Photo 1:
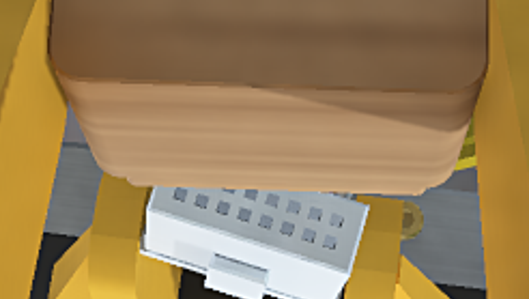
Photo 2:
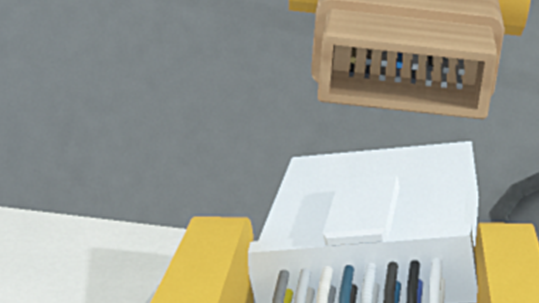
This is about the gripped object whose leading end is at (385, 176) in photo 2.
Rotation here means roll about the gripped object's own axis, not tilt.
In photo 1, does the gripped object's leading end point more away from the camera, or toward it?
toward
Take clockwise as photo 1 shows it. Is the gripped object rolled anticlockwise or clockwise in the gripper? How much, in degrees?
clockwise, 9°
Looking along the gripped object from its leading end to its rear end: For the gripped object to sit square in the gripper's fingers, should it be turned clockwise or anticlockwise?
anticlockwise
